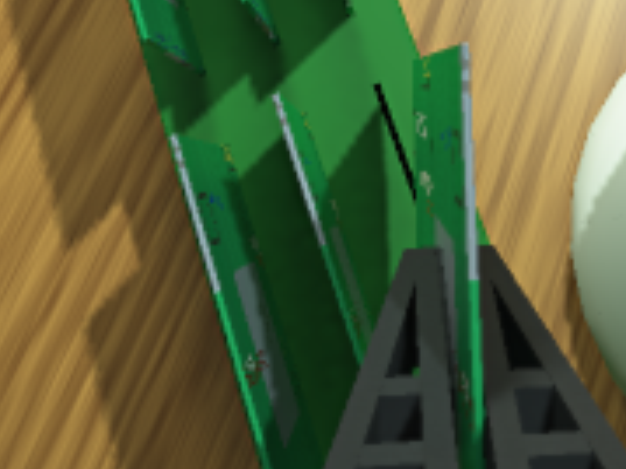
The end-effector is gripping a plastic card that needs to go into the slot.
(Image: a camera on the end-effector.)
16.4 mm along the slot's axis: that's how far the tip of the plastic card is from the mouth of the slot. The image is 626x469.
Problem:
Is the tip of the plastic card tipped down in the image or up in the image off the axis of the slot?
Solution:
up
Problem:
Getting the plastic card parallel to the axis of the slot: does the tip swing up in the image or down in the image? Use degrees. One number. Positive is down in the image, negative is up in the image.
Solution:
4.9
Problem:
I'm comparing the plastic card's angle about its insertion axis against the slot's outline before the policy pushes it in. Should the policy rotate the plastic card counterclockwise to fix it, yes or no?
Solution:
Yes.
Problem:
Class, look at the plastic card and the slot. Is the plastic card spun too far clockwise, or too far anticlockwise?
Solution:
clockwise
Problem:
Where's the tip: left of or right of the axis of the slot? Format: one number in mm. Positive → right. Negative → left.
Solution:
-2
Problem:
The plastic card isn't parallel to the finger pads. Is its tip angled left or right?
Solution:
left
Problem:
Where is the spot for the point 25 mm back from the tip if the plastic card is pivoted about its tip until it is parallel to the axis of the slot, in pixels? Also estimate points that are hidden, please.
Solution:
[423, 237]
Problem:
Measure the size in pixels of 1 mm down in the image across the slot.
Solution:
6.2
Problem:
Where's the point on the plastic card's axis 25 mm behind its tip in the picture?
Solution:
[429, 253]
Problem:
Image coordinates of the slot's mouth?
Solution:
[429, 231]
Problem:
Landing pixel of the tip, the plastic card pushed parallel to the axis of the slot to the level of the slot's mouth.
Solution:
[416, 227]
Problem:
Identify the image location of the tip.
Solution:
[418, 230]
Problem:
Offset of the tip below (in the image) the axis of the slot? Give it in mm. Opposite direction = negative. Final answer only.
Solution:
-1
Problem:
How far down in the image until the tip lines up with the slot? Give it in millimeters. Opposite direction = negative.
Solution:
1
